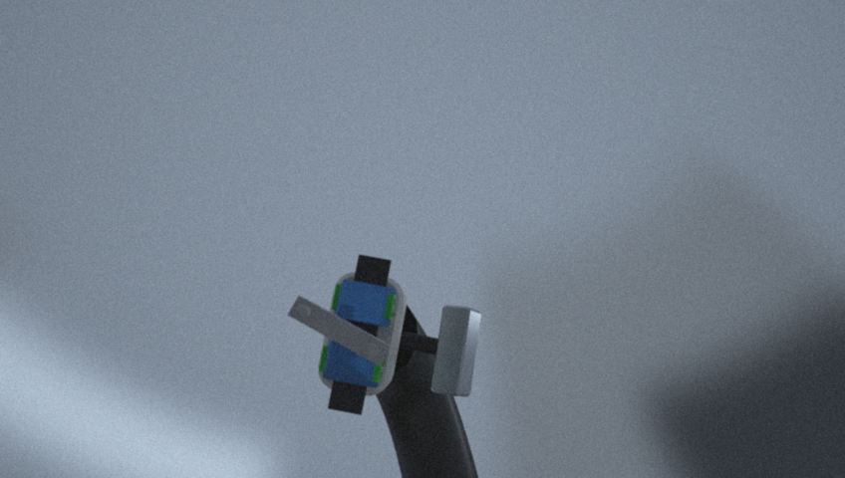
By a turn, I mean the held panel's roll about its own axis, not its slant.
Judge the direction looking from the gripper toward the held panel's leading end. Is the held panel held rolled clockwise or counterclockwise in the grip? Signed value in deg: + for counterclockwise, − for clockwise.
18
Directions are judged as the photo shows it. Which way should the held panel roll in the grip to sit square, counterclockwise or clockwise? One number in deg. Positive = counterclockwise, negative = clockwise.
18
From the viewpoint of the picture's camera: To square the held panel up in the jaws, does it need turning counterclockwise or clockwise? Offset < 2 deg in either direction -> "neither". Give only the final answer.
counterclockwise
